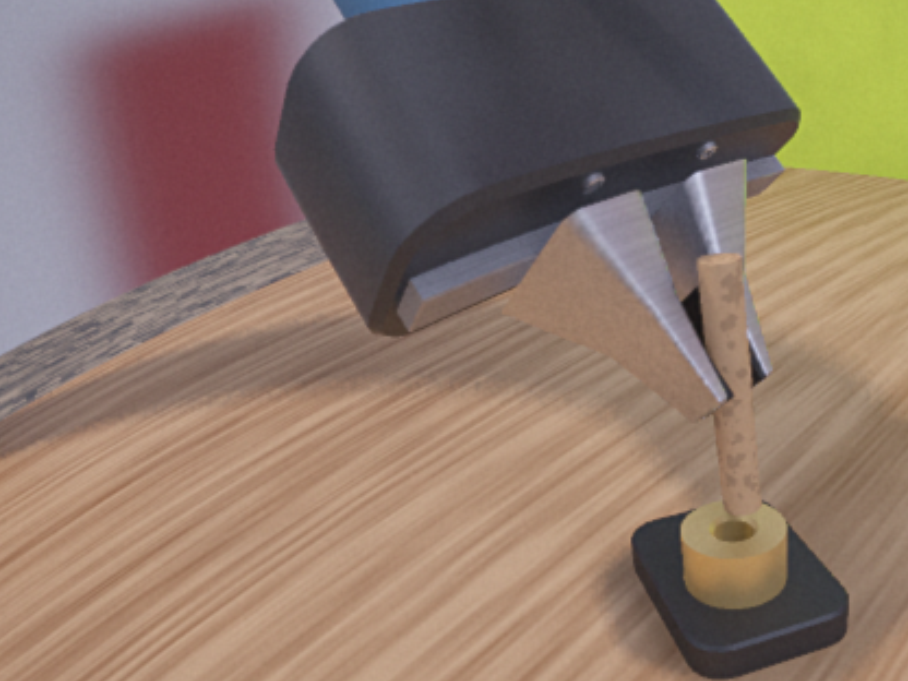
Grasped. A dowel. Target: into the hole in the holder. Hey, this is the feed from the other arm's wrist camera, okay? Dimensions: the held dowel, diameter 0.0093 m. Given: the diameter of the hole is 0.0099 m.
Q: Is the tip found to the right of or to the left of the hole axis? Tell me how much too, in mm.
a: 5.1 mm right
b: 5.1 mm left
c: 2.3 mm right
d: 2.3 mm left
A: c

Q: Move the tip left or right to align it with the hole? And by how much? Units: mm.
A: left, 2.3 mm
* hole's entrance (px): (733, 527)
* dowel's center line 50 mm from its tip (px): (723, 307)
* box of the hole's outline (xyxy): [713, 516, 754, 539]
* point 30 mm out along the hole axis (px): (729, 416)
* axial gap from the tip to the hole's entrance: 4.6 mm
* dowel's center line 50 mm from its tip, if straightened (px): (737, 307)
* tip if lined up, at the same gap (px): (733, 511)
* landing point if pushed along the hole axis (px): (742, 521)
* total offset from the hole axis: 3.6 mm
